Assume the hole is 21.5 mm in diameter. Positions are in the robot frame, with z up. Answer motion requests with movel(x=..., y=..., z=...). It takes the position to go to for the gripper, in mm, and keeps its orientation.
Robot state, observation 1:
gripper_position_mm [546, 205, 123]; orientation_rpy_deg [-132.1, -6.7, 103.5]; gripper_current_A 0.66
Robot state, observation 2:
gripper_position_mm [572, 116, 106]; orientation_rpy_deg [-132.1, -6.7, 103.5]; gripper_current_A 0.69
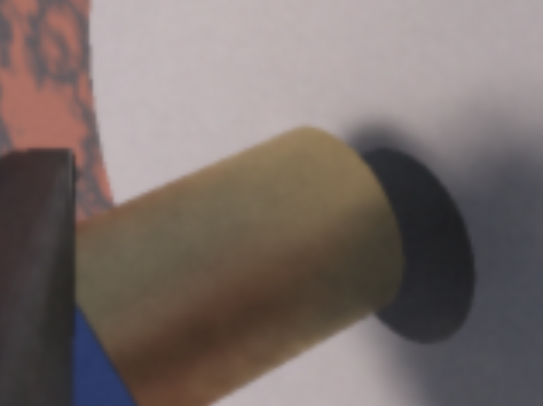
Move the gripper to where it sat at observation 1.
movel(x=546, y=205, z=123)
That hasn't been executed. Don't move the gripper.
movel(x=572, y=116, z=106)
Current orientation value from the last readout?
[-132.1, -6.7, 103.5]
